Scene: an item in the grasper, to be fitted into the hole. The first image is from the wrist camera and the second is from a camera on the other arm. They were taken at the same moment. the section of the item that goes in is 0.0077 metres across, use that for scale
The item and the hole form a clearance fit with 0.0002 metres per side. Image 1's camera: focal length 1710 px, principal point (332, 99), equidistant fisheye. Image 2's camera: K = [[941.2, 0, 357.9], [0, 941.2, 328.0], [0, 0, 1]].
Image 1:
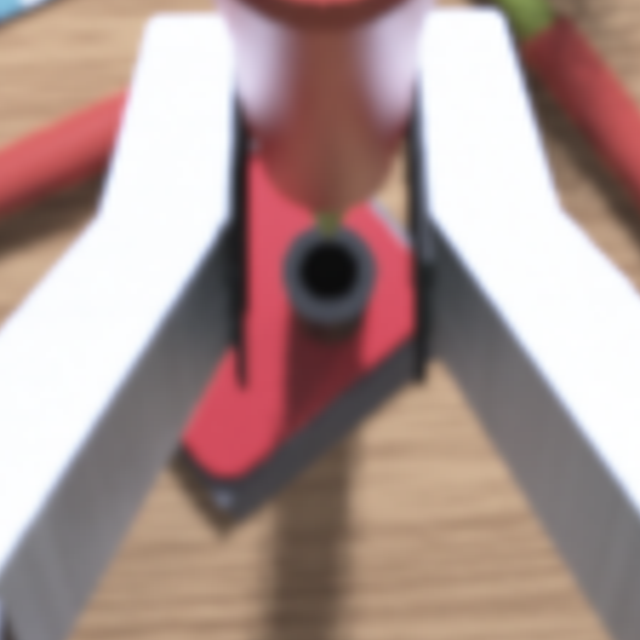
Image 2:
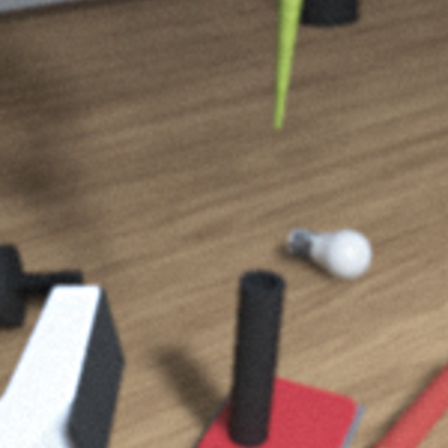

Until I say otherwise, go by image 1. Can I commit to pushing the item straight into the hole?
Yes. It's lined up and straight, so guide it straight in.

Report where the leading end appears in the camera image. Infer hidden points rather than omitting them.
(329, 229)

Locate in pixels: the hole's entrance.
(329, 271)

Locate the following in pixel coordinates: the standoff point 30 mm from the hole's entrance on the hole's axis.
(329, 244)

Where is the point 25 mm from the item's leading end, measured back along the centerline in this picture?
(328, 196)

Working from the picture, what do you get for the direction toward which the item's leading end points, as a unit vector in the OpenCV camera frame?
[0.00, 0.19, 0.98]

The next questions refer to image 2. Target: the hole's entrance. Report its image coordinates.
(262, 281)

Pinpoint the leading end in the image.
(277, 127)

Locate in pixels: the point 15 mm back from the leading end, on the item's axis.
(282, 66)

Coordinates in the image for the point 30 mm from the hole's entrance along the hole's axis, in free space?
(272, 180)

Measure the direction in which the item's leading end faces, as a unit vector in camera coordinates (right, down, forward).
[-0.14, 0.83, 0.55]

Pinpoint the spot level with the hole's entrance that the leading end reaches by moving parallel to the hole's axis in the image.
(262, 281)

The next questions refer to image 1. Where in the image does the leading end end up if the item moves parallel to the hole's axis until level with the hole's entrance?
(329, 271)
